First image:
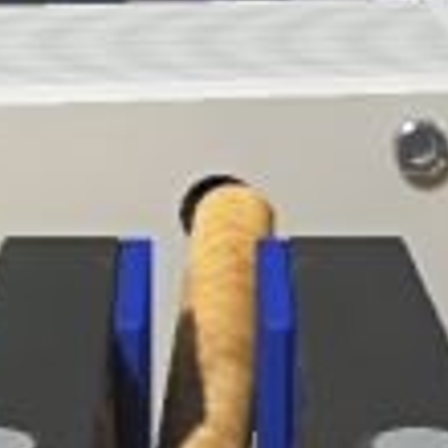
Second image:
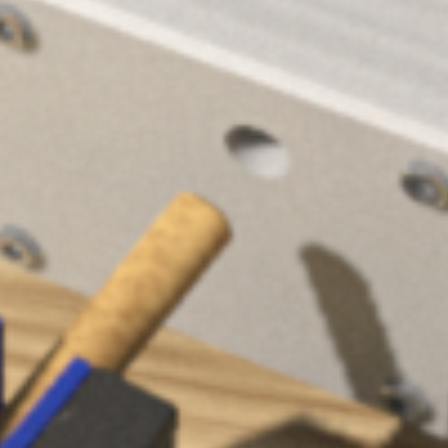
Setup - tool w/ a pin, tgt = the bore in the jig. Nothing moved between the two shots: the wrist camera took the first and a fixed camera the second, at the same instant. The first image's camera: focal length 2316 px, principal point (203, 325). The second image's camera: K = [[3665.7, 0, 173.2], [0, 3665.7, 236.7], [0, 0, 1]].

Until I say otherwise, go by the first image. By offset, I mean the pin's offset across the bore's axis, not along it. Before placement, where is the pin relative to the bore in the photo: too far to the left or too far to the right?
It's too far to the right.
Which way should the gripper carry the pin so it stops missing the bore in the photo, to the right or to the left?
It should carry it to the left.
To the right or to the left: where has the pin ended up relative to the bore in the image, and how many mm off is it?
To the right, 1.1 mm
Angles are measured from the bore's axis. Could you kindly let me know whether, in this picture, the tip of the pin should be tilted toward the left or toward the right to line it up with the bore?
The tip should be tilted toward the left.
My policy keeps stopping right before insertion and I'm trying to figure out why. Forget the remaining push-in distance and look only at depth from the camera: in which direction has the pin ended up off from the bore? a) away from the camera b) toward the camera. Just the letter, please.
b
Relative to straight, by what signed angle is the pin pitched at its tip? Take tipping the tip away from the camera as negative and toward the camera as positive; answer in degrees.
+6°
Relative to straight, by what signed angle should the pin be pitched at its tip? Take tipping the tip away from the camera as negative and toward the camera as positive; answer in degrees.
-6°
